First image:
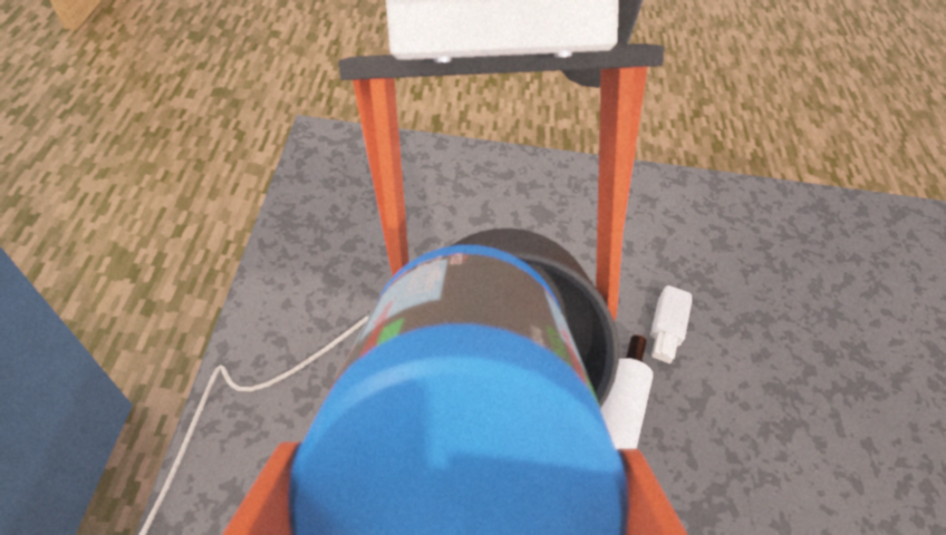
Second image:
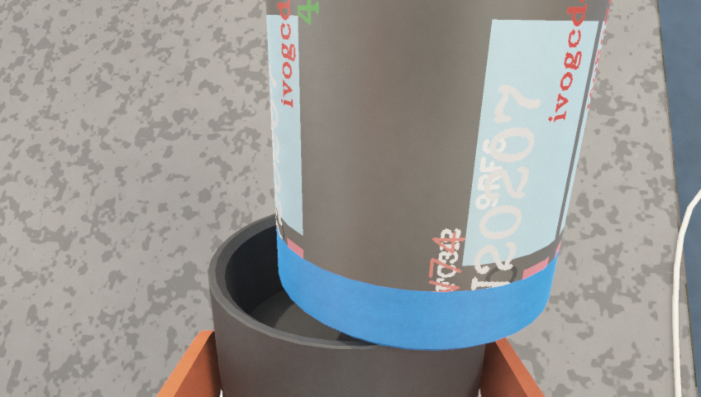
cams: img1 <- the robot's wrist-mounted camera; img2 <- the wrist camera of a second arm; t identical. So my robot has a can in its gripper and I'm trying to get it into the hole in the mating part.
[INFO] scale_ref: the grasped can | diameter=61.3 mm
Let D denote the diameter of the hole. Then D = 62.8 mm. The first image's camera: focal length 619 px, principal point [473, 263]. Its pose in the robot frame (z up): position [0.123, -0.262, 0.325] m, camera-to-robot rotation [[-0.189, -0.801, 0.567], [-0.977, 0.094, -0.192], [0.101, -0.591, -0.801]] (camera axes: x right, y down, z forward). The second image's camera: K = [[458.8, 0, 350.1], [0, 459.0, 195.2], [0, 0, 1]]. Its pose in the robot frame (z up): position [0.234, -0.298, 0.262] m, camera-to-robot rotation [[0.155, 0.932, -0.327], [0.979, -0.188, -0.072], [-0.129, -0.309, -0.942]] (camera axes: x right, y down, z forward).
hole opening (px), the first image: [510, 358]
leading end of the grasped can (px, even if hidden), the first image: [467, 337]
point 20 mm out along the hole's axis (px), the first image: [514, 385]
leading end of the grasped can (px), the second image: [409, 268]
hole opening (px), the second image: [351, 254]
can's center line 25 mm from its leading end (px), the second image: [416, 167]
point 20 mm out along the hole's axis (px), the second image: [352, 180]
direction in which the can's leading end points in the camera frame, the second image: [-0.02, 0.93, 0.37]
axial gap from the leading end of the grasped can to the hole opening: 1.0 mm
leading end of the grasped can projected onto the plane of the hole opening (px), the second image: [409, 271]
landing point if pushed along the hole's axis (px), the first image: [467, 336]
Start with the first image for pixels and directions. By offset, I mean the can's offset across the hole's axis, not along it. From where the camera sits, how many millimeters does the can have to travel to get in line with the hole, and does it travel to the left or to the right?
13.5 mm, to the right
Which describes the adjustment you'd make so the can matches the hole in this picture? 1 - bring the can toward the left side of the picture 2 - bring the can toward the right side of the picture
2
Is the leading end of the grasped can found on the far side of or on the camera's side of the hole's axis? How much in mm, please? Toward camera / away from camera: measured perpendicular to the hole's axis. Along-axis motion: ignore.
8.5 mm to the camera's side
